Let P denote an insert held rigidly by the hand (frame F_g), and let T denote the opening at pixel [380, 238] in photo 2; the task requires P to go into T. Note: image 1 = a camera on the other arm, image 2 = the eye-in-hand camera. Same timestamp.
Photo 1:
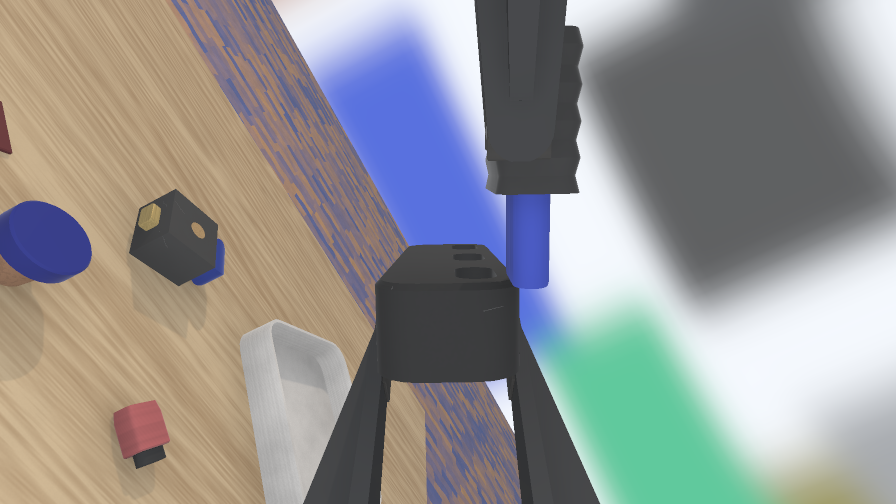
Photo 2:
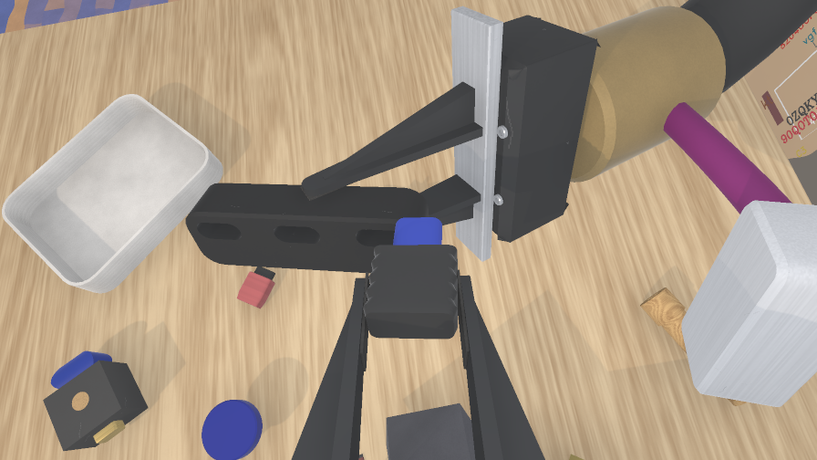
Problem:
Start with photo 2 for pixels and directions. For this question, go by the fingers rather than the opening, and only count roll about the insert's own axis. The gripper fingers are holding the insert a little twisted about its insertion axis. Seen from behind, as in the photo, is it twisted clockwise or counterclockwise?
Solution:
Counterclockwise

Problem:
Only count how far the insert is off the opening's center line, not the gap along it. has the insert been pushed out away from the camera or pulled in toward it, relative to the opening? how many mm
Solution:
pulled in toward the camera, 11.7 mm

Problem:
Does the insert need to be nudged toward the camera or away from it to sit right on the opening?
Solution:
Away from it

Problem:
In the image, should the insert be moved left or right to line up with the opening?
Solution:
Left

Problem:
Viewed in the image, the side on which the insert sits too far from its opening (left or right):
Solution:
Right

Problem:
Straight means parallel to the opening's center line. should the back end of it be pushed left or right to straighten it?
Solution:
left

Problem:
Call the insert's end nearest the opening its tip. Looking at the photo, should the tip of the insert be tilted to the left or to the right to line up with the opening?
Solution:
To the right.

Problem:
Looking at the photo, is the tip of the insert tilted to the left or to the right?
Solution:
To the left.
